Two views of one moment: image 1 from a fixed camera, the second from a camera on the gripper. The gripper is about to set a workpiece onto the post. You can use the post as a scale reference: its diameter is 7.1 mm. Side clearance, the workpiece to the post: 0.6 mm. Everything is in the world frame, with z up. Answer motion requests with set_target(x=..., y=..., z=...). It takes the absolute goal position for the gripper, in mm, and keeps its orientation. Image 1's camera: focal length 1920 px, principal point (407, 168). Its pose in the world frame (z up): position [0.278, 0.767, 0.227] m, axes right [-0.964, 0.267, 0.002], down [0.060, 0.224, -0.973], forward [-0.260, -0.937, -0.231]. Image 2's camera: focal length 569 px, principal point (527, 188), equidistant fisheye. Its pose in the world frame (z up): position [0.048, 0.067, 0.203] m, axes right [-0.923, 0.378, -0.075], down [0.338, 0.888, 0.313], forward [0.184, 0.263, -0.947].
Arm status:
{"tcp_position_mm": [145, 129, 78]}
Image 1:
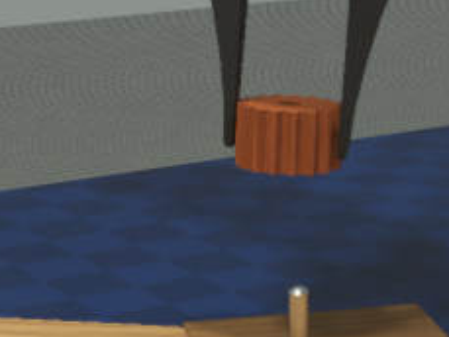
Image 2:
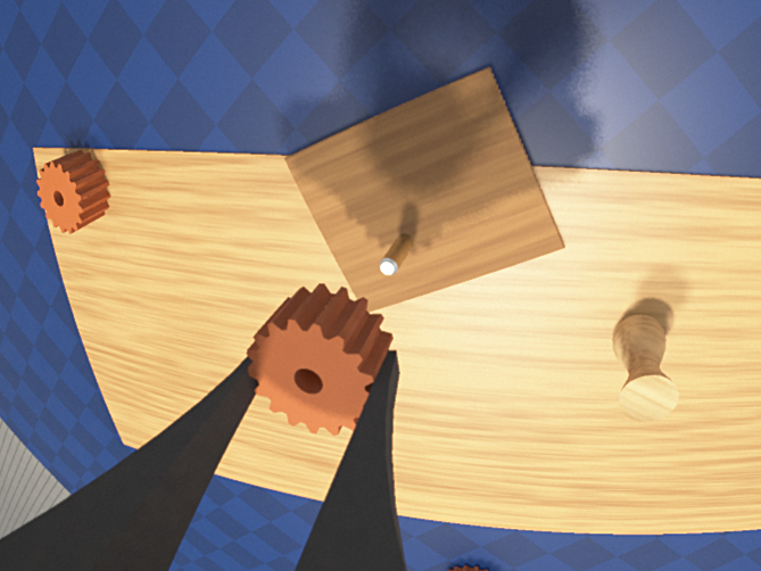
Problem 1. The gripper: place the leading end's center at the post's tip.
set_target(x=142, y=129, z=33)
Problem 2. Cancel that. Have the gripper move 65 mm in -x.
set_target(x=80, y=129, z=78)
